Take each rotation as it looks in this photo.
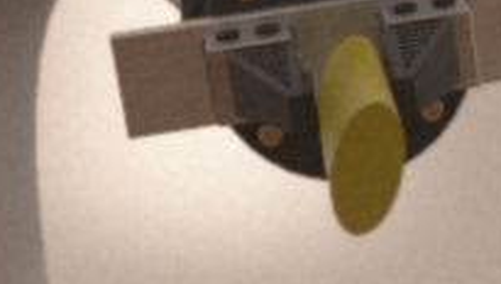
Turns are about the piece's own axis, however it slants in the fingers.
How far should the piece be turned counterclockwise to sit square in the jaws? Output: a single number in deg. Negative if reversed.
19.4
